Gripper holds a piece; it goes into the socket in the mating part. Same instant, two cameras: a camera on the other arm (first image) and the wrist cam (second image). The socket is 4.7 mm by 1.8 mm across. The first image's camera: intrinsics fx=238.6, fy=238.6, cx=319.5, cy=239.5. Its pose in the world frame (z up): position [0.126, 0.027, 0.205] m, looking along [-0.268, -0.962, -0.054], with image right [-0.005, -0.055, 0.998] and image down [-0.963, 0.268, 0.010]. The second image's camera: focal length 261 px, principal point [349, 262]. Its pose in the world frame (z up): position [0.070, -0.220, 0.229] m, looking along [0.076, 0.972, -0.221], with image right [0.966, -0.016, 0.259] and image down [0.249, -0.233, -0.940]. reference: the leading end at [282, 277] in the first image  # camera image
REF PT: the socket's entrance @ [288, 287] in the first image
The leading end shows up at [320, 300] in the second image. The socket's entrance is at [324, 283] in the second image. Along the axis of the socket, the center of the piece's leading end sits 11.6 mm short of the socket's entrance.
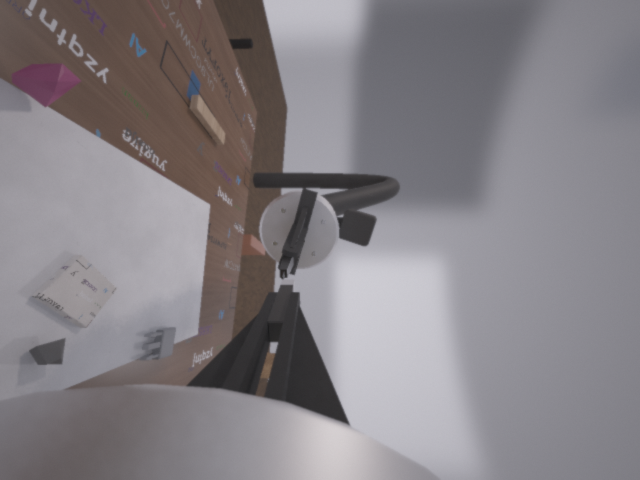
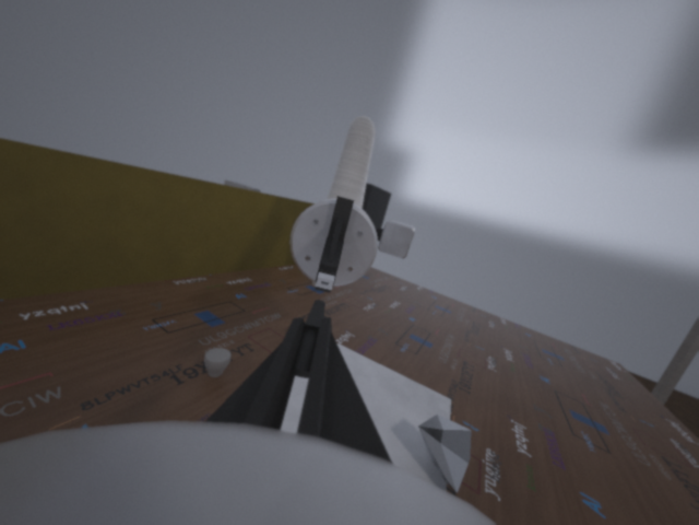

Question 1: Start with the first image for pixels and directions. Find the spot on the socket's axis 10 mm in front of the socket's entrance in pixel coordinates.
[291, 278]

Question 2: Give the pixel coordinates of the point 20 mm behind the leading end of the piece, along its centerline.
[286, 264]

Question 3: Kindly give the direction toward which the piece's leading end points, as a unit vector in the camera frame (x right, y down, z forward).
[0.00, 0.26, -0.96]

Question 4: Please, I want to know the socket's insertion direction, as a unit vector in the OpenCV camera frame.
[0.00, 0.27, -0.96]

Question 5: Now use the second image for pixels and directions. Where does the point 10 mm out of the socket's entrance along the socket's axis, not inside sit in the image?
[323, 290]

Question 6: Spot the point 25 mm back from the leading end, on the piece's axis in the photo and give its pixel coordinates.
[313, 326]

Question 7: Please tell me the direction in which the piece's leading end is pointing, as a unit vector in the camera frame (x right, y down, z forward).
[0.00, -0.28, 0.96]

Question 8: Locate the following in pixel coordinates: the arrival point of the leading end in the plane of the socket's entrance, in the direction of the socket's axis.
[322, 292]

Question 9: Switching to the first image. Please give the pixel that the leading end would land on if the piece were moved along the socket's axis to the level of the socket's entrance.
[278, 287]

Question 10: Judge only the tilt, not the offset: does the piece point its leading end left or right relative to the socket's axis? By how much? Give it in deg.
0°

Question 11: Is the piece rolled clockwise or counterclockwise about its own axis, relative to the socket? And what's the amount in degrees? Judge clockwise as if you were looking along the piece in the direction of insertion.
Unclear from this view: probably between 5° clockwise and 26° counterclockwise. A closer look or another angle would help.

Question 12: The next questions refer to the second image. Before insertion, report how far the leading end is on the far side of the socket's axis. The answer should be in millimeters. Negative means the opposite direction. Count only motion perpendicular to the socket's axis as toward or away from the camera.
5

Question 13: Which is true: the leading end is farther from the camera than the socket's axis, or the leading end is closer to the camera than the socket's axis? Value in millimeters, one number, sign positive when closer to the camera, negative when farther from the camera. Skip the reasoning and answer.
-5
